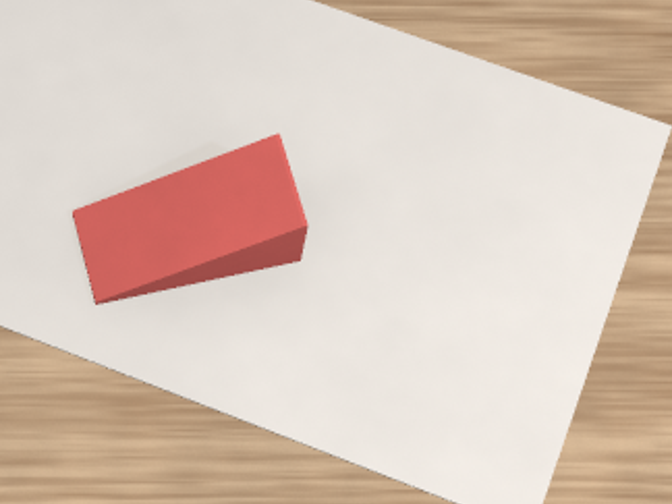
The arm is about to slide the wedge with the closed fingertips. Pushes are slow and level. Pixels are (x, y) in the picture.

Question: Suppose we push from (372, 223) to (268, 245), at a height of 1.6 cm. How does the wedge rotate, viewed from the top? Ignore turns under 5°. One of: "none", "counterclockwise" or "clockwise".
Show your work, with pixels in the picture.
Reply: In the picture, it goes mostly left.
The center of mass is at (216, 219).
The push's line passes below the center of mass.
Pushing left, below the center of mass, turns it clockwise.
Answer: clockwise
